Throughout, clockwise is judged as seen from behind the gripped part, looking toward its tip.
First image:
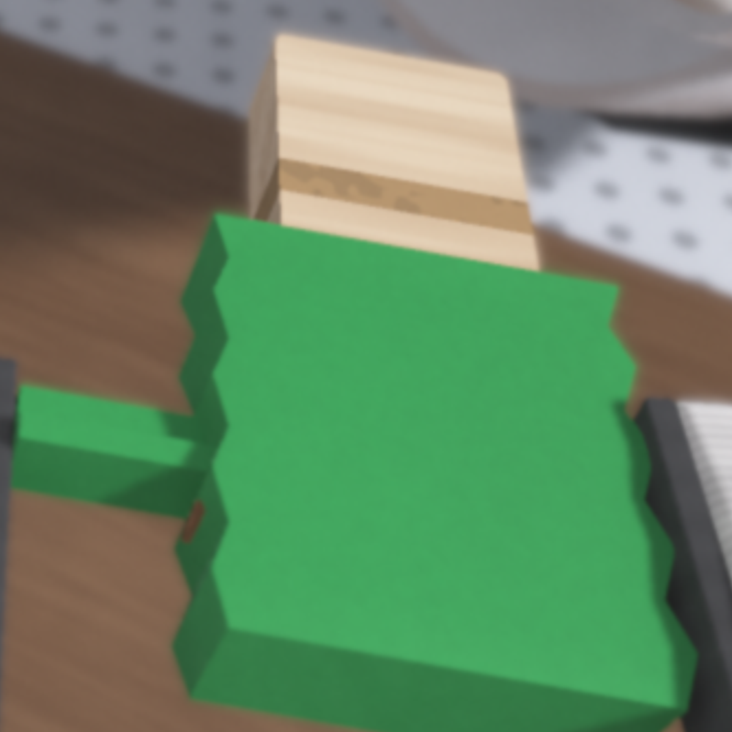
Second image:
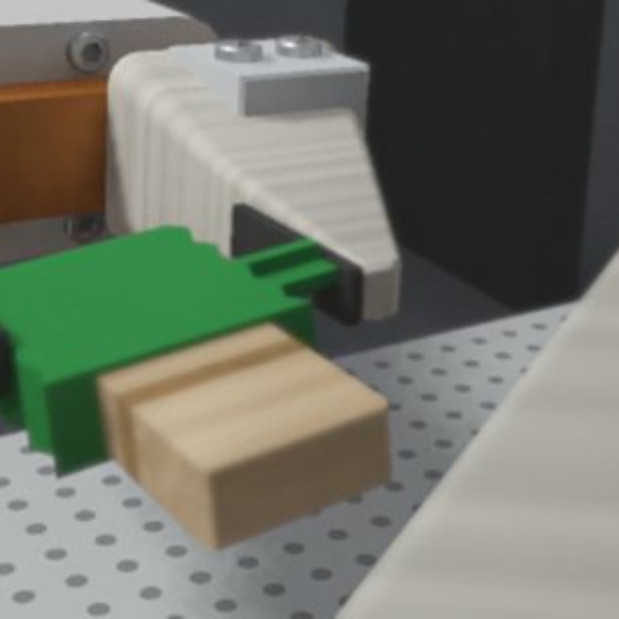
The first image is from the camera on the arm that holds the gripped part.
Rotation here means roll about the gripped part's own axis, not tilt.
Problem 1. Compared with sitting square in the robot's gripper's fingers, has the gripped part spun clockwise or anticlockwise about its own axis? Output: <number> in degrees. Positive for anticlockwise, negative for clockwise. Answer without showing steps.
-7.4

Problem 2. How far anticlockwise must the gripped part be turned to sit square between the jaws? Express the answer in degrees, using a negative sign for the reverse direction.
7.4
